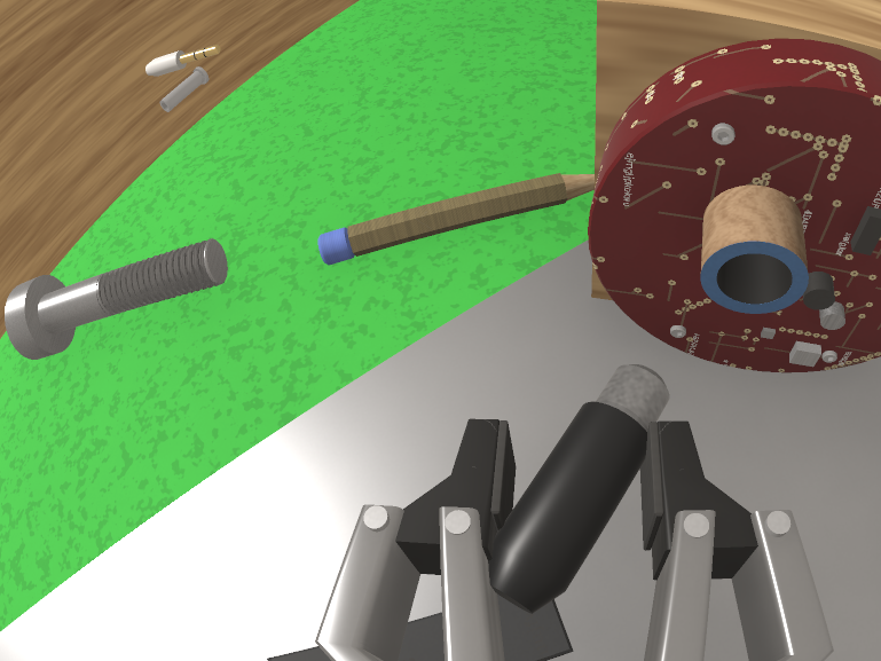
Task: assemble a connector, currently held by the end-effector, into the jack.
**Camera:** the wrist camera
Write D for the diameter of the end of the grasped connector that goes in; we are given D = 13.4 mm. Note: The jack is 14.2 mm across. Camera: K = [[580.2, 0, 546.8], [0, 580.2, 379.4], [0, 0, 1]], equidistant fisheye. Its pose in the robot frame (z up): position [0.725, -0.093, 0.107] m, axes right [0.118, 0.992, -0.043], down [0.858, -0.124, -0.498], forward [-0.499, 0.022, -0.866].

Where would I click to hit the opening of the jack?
(754, 279)

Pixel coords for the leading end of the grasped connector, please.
(646, 378)

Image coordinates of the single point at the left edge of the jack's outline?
(716, 276)

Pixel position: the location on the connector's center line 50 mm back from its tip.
(523, 573)

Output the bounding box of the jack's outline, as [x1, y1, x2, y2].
[716, 253, 792, 303]

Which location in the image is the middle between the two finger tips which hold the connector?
(578, 445)

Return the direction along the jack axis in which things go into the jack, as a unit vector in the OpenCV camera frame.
[0.20, -0.85, 0.48]

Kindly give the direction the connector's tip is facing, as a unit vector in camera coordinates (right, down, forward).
[0.53, -0.74, 0.41]

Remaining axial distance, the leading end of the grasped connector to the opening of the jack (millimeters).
5.7 mm

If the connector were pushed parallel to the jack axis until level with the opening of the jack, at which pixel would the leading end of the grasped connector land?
(649, 357)

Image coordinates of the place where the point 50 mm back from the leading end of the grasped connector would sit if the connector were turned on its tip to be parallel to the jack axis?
(610, 606)

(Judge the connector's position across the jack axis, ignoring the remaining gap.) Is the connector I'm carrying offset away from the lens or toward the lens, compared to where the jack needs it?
It's offset away from the lens.

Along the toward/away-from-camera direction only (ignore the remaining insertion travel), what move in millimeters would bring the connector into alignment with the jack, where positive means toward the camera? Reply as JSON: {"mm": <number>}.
{"mm": 28.9}

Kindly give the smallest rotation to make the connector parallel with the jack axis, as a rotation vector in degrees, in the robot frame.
[0, 0, 20]

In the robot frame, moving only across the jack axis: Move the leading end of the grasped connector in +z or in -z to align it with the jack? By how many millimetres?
+z, 31.3 mm

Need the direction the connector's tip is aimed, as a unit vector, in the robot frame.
[-0.78, 0.62, -0.01]

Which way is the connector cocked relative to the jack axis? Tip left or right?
right

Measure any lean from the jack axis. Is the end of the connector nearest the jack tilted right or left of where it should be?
right

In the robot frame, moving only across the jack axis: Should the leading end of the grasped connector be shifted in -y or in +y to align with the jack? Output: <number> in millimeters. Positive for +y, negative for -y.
15.7
